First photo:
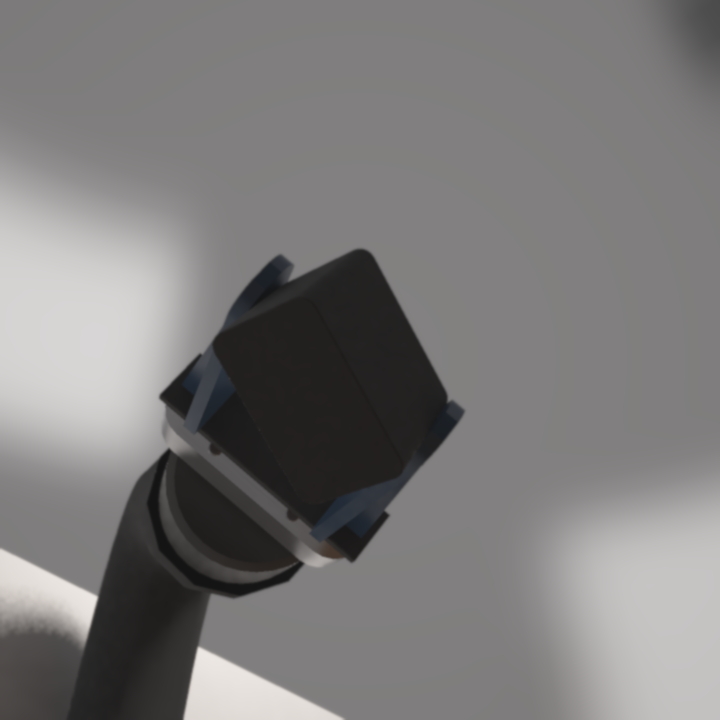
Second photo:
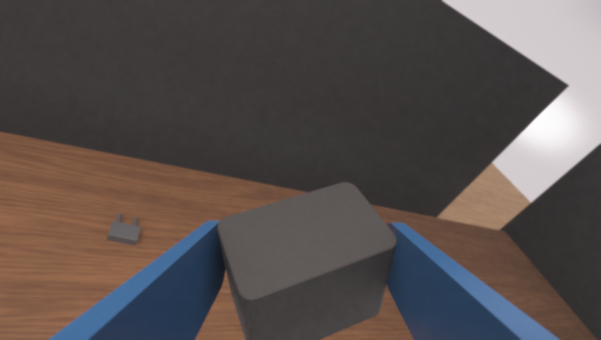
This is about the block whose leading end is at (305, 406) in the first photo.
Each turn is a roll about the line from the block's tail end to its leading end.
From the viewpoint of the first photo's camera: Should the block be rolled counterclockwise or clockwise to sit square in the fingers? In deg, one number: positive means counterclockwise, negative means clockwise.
+24
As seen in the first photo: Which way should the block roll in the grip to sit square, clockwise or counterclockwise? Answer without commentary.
counterclockwise
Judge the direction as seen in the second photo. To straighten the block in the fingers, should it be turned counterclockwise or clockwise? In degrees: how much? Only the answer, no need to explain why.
clockwise, 24°
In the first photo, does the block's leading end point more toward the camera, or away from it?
toward
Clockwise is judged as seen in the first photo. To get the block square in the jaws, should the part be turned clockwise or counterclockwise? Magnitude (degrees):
counterclockwise, 24°
